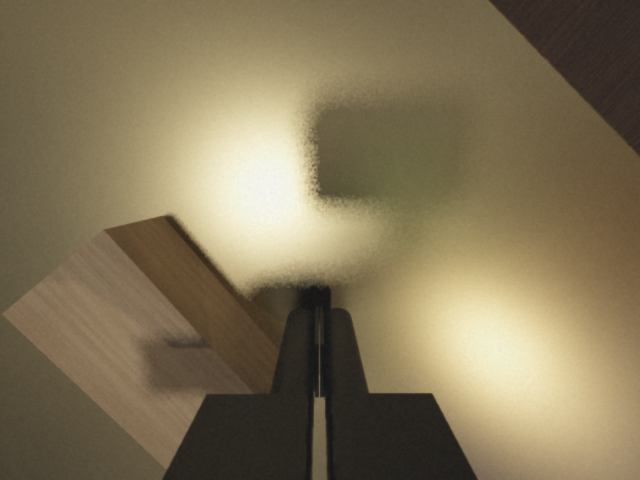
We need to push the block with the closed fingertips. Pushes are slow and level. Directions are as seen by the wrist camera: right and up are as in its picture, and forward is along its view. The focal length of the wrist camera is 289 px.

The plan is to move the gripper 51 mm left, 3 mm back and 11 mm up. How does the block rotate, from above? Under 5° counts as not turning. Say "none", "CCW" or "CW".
CCW
